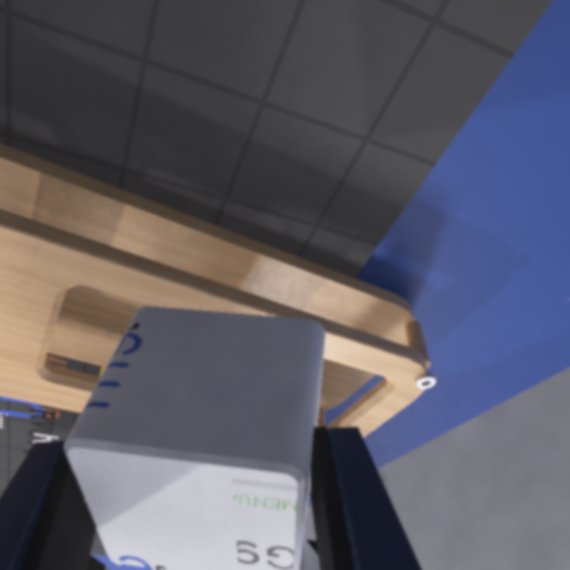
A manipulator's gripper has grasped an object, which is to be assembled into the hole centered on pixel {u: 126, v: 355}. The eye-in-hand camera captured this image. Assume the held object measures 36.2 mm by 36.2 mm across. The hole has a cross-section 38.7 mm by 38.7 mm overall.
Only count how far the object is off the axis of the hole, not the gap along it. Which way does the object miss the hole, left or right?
right
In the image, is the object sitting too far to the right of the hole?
Yes
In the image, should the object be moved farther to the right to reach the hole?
No
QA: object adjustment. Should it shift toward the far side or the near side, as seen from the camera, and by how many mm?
Far side, 29.1 mm
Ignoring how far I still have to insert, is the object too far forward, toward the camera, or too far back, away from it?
It's too far forward.
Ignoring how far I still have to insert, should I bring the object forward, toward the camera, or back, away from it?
I should bring it back.
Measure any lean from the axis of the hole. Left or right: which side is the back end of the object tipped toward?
Left
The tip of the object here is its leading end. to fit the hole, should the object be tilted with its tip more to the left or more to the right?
left
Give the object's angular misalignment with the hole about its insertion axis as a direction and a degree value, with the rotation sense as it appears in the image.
anticlockwise 29.3 deg
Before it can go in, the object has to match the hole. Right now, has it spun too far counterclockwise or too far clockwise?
counterclockwise
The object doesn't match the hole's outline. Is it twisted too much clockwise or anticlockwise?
anticlockwise
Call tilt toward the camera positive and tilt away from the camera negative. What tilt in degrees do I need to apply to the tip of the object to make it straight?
+10.6°
